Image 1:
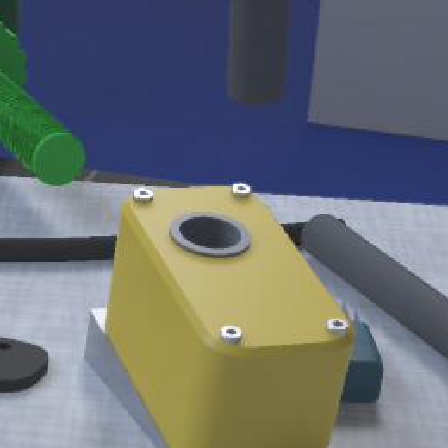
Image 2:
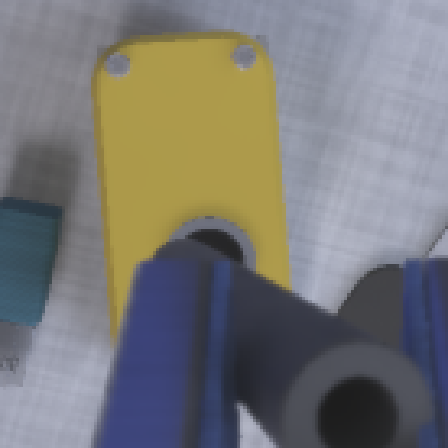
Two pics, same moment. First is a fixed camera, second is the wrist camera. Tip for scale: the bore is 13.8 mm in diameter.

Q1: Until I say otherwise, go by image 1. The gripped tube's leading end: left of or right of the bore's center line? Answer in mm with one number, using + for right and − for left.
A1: 4.3
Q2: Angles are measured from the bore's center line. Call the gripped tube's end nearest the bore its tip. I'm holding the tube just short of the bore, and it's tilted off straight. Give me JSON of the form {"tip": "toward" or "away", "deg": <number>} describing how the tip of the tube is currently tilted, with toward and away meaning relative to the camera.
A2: {"tip": "away", "deg": 3}
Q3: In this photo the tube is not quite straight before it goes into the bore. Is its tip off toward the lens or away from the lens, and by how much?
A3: Away from the lens, 3°
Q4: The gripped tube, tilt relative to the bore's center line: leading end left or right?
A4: right
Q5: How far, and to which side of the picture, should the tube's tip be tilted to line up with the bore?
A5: 7° to the left
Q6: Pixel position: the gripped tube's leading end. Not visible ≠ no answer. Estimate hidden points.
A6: (256, 91)
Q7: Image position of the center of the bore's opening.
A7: (210, 232)
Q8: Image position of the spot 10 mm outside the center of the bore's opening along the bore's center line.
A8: (217, 192)
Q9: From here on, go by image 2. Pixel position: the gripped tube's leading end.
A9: (183, 275)
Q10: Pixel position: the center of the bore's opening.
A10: (209, 264)
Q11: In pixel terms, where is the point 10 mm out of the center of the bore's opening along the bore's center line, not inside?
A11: (208, 269)
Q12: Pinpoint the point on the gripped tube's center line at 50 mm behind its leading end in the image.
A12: (228, 311)
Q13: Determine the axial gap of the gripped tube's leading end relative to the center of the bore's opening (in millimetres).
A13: 34.7 mm
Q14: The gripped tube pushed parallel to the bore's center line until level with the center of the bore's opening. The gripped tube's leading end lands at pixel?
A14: (188, 256)
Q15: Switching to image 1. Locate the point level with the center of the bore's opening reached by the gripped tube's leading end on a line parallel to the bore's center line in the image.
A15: (229, 236)
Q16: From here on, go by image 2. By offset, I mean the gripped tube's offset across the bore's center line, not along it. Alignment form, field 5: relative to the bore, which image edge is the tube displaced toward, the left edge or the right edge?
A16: Left edge
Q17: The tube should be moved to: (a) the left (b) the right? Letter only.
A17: b
